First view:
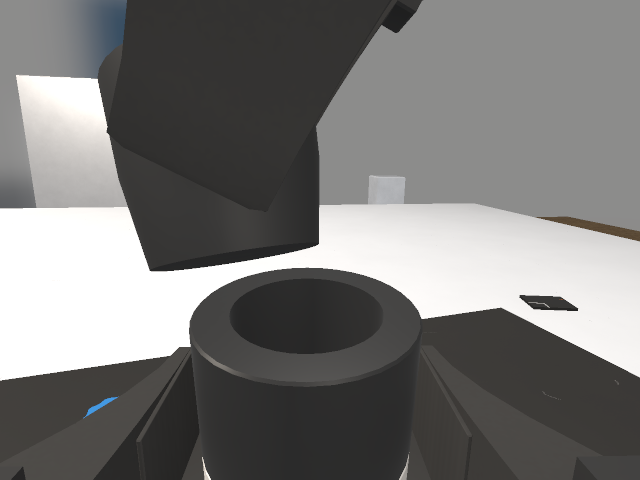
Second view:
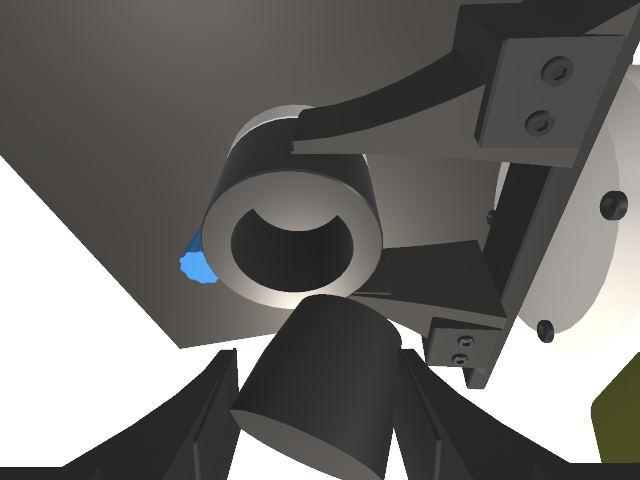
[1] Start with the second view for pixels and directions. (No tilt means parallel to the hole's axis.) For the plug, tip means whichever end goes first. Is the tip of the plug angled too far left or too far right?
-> Too far right
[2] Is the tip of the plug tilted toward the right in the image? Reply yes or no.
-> yes
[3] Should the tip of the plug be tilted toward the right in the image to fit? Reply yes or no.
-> no
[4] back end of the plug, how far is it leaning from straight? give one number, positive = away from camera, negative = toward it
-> +11°
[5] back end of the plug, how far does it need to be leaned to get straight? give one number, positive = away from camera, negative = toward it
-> -11°
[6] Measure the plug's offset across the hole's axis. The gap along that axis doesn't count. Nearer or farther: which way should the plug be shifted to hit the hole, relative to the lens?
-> Nearer
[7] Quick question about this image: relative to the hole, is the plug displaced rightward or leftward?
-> It's displaced rightward.
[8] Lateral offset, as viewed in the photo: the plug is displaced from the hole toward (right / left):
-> Right
